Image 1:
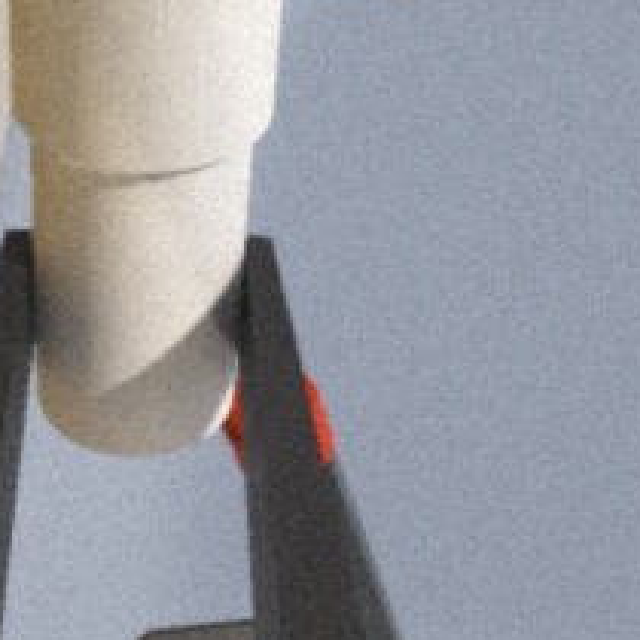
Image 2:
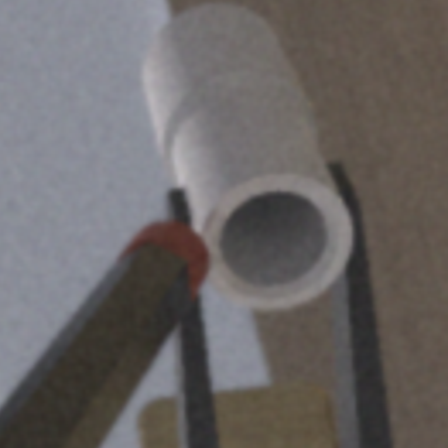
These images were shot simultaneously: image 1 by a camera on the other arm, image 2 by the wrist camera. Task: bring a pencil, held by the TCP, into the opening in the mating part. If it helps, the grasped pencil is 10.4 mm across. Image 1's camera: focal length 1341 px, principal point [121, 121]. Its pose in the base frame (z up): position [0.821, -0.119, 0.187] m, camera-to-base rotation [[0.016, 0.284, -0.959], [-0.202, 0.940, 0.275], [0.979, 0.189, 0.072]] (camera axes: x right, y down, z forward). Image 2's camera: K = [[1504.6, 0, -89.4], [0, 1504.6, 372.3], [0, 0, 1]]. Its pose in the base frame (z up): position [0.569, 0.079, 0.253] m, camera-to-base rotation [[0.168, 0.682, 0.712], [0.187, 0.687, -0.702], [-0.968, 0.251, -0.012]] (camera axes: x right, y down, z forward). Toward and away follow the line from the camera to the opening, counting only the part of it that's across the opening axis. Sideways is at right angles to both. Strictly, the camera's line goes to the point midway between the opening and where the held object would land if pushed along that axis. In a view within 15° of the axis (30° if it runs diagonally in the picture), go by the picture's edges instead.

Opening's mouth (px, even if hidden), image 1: [134, 385]
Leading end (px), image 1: [265, 400]
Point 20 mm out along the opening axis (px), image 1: [130, 527]
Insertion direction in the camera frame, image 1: [0.02, -0.85, -0.52]
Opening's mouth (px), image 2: [275, 243]
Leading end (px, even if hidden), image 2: [170, 256]
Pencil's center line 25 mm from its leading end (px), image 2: [117, 331]
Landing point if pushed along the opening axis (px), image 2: [167, 243]
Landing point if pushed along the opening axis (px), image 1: [268, 372]
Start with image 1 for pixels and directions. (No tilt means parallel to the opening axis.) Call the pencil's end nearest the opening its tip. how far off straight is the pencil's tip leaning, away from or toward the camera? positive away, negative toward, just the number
-11°
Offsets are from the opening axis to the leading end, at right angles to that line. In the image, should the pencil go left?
Yes
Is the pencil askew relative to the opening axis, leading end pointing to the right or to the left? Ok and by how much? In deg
17 degrees left
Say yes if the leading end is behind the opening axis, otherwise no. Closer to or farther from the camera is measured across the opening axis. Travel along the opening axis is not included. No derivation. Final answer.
Yes
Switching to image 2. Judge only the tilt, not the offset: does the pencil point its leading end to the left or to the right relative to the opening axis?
Right
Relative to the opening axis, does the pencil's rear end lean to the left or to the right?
Left
